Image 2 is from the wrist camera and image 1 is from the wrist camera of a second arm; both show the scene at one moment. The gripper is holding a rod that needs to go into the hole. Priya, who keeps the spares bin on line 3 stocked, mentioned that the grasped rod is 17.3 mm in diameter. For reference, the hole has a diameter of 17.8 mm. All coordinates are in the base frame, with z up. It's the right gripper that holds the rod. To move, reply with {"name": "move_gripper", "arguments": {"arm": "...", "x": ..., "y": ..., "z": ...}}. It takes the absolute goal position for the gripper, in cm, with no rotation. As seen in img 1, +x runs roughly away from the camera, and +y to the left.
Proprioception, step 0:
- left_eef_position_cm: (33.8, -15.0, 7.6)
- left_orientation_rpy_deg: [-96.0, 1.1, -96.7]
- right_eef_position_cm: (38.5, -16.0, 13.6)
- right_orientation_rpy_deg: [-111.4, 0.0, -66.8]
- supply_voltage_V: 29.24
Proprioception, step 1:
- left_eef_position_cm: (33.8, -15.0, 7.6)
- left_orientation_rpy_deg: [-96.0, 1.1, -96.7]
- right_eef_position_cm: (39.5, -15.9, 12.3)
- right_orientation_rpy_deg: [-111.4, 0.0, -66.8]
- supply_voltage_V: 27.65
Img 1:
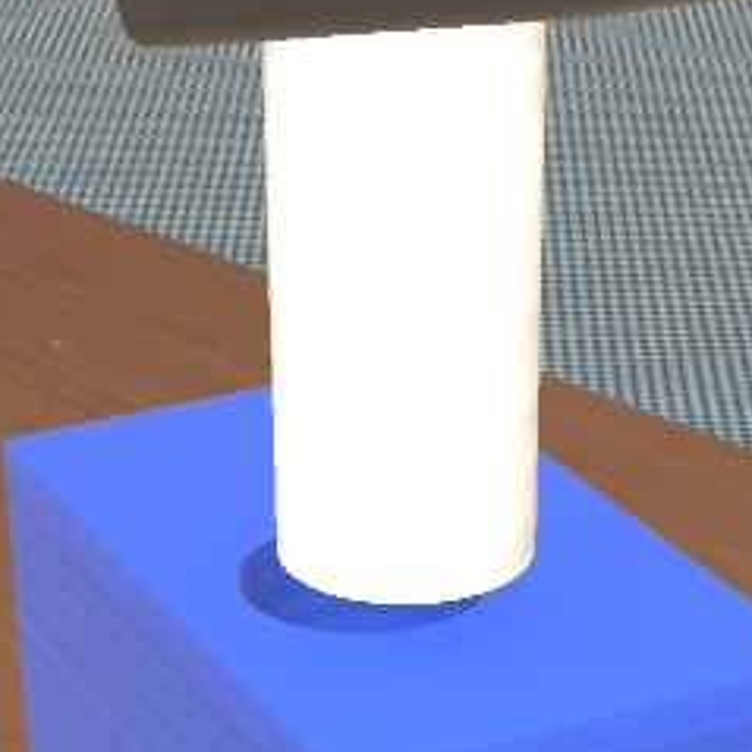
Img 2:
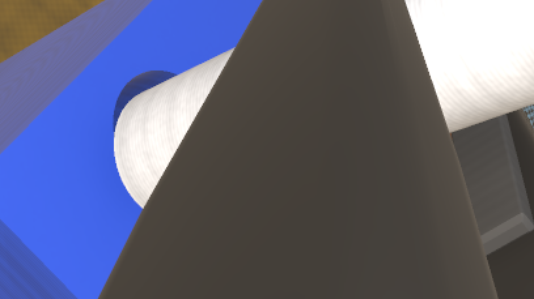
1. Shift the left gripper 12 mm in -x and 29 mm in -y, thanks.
{"name": "move_gripper", "arguments": {"arm": "left", "x": 32.6, "y": -17.9, "z": 7.6}}
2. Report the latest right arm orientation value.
[-111.4, 0.0, -66.8]
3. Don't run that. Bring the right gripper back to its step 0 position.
{"name": "move_gripper", "arguments": {"arm": "right", "x": 38.5, "y": -16.0, "z": 13.6}}
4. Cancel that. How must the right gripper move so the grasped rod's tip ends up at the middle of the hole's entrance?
{"name": "move_gripper", "arguments": {"arm": "right", "x": 40.0, "y": -15.7, "z": 11.9}}
